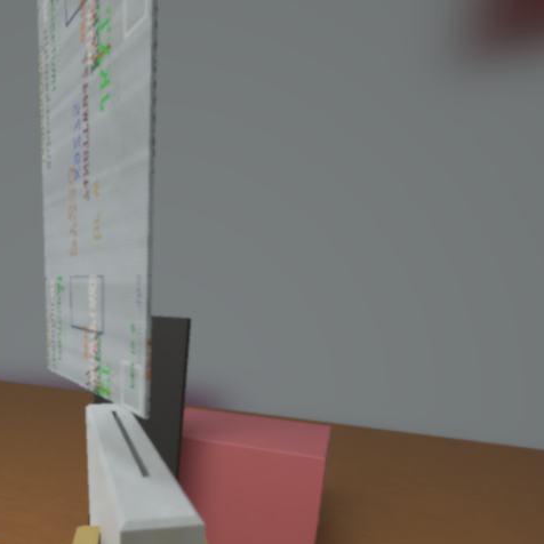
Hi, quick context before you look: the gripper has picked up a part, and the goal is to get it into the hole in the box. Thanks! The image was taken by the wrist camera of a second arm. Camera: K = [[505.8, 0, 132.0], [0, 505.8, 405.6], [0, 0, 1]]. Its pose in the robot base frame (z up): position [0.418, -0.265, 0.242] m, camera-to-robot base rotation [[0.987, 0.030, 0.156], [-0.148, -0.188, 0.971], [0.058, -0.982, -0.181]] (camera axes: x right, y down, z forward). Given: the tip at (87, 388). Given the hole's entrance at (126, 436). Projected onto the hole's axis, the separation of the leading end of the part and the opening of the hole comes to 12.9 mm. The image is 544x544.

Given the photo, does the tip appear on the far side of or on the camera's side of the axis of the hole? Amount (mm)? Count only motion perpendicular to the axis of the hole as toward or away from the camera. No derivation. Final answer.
7.5 mm to the camera's side

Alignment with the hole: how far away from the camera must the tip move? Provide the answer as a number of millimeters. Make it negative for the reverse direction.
7.5

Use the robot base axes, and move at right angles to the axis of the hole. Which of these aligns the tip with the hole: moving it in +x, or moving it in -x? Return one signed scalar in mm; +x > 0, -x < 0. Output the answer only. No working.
8.9

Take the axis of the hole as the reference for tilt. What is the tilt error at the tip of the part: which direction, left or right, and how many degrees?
Left, 2°

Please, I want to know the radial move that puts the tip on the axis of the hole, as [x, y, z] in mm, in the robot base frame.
[8.9, 6.6, 0.8]

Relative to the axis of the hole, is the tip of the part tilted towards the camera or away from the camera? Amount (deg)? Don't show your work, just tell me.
1 degree away

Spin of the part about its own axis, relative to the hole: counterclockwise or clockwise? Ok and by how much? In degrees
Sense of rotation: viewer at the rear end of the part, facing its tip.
17 degrees counterclockwise

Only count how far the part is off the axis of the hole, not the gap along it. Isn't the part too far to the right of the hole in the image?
No

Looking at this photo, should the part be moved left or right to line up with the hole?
It should be moved right.

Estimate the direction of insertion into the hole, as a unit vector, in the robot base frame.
[0.08, 0.02, -1.00]
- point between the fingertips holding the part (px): (75, 7)
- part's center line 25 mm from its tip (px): (86, 264)
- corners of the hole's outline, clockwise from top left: (111, 411), (116, 411), (150, 475), (142, 475)
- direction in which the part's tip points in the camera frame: [-0.01, 0.97, 0.23]
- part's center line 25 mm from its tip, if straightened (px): (82, 264)
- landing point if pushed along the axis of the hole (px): (89, 447)
